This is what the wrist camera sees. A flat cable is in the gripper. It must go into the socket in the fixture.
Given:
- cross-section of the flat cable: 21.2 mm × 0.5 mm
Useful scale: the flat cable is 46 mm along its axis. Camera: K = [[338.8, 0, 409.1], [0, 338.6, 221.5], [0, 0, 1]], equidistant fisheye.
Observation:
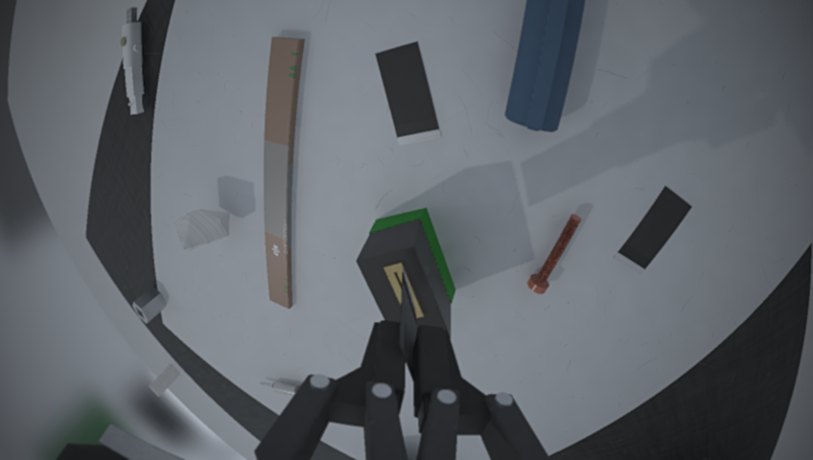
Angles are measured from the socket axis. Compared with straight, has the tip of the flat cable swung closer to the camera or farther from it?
farther

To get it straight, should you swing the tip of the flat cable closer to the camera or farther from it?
closer

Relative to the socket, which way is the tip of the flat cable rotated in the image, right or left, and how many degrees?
Left, 5.4 degrees

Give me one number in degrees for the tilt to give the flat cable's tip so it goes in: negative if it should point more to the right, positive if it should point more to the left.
-5.4°

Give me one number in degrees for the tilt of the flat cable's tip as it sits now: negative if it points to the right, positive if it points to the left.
+5.4°

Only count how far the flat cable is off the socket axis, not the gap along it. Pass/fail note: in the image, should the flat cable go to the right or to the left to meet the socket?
To the left

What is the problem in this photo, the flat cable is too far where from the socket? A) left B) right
B

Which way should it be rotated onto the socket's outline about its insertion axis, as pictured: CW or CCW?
CCW

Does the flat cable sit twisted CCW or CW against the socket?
It sits twisted 5.5° CW.

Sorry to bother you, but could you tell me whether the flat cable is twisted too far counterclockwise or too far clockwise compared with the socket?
Clockwise

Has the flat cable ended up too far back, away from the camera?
No

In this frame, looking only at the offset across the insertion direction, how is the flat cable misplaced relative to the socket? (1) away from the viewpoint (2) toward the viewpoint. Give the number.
2

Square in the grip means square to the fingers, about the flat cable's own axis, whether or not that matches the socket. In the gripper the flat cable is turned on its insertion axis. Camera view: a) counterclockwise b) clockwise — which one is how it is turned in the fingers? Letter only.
a
